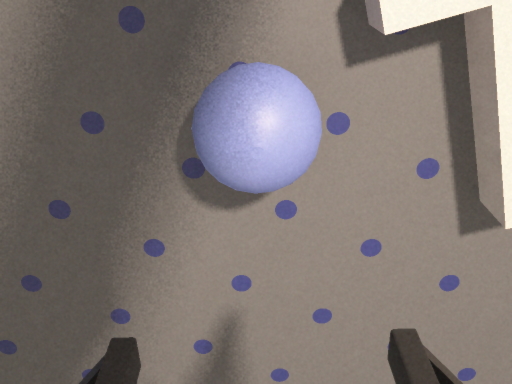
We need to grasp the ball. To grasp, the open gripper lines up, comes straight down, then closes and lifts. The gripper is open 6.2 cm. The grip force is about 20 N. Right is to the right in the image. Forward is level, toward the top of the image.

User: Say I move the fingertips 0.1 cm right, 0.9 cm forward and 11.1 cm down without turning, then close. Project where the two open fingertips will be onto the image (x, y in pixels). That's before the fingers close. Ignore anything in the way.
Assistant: (190, 153) and (331, 148)

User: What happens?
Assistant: It's held firmly, and lifts cleanly.
